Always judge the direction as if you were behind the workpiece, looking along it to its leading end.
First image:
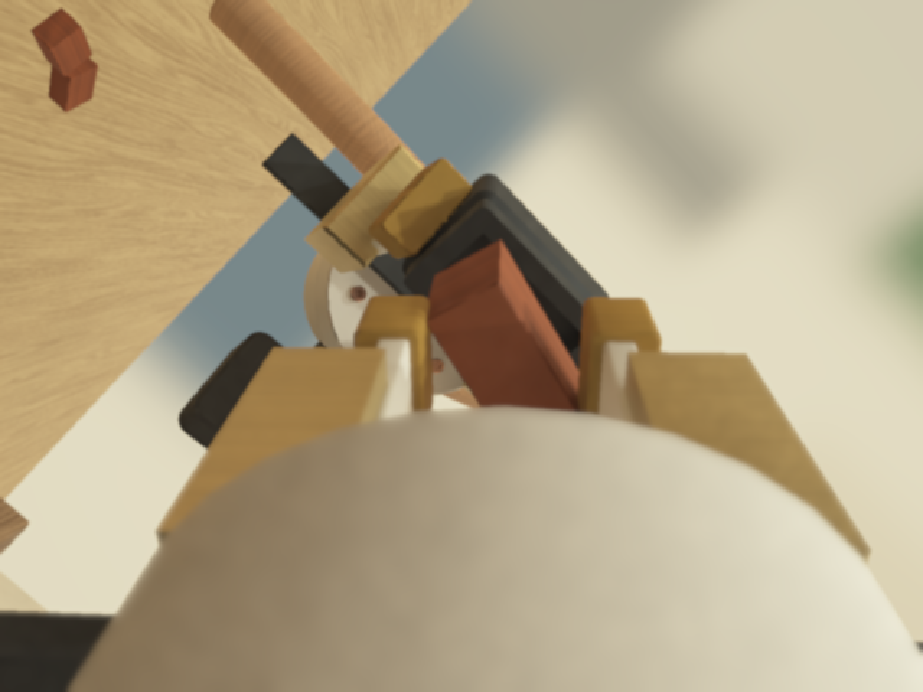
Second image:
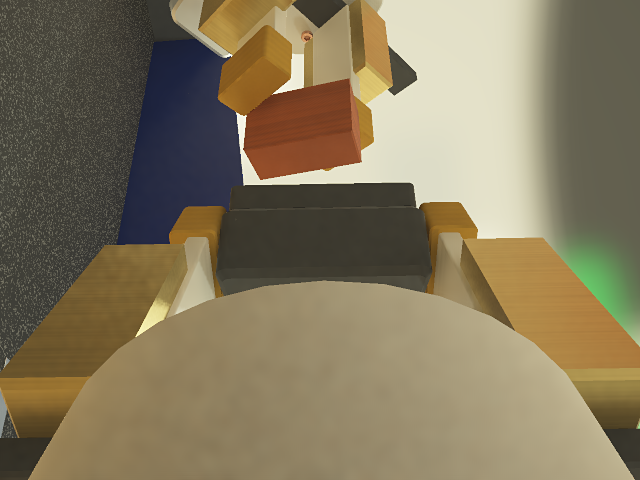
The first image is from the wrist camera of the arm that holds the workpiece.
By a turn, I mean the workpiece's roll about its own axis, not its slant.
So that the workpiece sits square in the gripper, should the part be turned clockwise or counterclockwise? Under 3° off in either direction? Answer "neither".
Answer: clockwise

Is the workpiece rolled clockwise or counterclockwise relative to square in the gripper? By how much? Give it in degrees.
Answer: counterclockwise, 30°
